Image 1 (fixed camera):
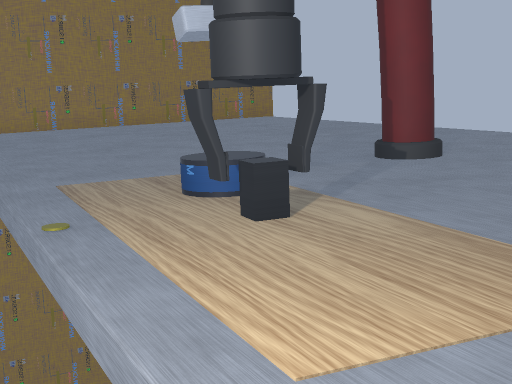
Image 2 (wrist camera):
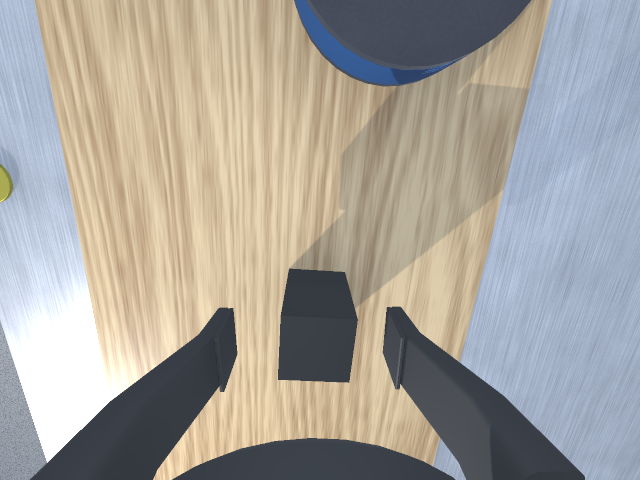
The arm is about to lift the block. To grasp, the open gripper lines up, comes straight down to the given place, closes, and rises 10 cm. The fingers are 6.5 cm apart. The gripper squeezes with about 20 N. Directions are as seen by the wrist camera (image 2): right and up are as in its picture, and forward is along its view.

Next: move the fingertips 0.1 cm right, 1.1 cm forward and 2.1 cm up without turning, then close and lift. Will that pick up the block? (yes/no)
yes

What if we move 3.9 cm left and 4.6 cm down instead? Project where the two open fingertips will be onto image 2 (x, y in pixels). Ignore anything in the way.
[146, 437] and [296, 434]

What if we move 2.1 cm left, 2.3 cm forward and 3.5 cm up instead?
[208, 249] and [334, 249]

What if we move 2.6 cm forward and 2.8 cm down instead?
[249, 370] and [373, 368]
